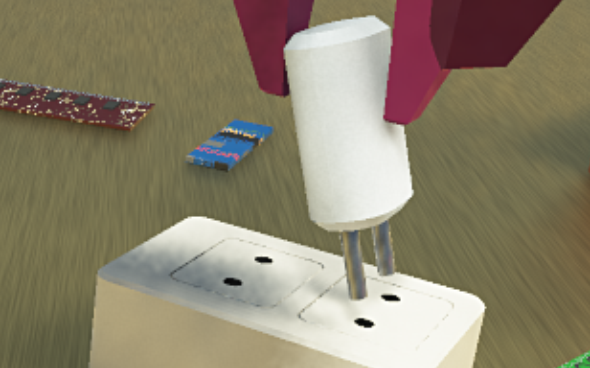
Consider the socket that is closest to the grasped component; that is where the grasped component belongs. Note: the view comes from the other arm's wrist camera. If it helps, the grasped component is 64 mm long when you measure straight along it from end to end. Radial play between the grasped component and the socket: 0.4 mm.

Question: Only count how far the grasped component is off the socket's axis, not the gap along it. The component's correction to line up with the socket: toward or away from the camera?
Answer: Away
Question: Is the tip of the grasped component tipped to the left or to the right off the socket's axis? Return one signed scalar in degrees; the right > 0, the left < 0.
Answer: 17.5
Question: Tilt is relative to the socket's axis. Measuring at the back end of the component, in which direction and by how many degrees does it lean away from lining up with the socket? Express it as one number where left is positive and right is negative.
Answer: +17.5°
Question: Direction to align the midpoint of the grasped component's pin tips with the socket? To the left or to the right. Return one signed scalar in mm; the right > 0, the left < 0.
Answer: 2.0
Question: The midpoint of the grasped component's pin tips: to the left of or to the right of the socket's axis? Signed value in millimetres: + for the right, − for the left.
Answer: -2.0
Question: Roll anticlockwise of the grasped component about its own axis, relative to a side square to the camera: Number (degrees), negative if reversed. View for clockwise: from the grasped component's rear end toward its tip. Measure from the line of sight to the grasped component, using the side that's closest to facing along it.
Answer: -23.4
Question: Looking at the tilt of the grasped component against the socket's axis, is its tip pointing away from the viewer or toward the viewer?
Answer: Toward
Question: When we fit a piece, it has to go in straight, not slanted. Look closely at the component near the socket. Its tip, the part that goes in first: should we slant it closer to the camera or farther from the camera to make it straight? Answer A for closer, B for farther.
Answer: B
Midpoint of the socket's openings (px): (377, 310)
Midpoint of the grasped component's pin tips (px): (373, 286)
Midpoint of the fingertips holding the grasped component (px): (337, 106)
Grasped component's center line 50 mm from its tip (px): (343, 85)
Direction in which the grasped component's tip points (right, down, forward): [0.18, 0.96, 0.21]
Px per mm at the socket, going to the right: 4.1
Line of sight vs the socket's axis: 66.3°
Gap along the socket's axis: 8.2 mm
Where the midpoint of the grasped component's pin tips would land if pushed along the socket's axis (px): (368, 316)
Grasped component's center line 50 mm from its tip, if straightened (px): (409, 89)
